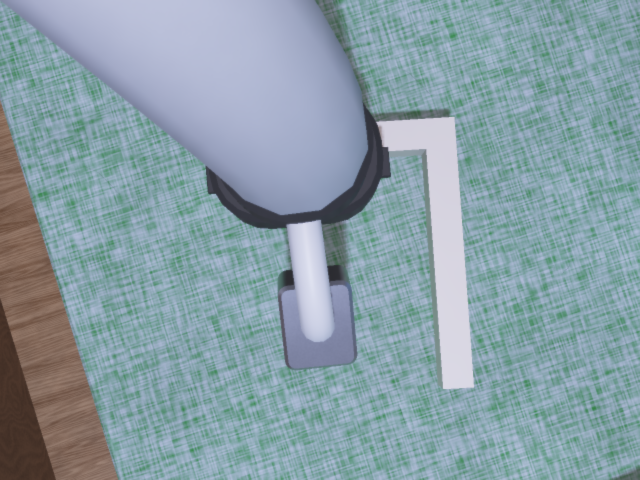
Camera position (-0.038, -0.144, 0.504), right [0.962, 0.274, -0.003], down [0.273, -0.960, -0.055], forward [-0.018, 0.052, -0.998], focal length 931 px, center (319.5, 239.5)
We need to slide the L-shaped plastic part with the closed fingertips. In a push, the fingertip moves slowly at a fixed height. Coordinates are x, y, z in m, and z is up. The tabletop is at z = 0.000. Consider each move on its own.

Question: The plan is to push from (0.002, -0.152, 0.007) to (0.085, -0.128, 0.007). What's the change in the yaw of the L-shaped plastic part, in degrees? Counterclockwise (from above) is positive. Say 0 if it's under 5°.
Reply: 42

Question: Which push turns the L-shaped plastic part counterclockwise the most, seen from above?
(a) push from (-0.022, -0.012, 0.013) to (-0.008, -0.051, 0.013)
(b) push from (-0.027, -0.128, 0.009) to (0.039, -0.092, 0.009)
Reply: (b)

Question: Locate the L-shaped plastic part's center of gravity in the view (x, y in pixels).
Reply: (429, 224)

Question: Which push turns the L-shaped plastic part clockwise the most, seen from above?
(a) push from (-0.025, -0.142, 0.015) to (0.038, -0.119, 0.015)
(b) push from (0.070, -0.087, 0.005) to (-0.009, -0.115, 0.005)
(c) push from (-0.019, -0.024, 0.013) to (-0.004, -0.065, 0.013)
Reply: (b)

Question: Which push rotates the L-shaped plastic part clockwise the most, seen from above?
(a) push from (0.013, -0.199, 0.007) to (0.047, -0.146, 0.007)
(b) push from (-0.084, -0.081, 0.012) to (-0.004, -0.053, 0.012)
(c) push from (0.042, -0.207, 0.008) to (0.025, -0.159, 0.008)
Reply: (b)

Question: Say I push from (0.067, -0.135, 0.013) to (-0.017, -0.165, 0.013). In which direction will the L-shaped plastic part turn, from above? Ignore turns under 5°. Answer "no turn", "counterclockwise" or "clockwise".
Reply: clockwise

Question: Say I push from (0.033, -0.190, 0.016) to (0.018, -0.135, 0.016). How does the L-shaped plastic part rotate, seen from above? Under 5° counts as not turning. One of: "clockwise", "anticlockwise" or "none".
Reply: none

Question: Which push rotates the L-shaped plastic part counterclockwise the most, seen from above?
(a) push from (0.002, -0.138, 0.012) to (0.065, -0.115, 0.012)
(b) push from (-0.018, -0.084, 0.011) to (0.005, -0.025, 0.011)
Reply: (a)
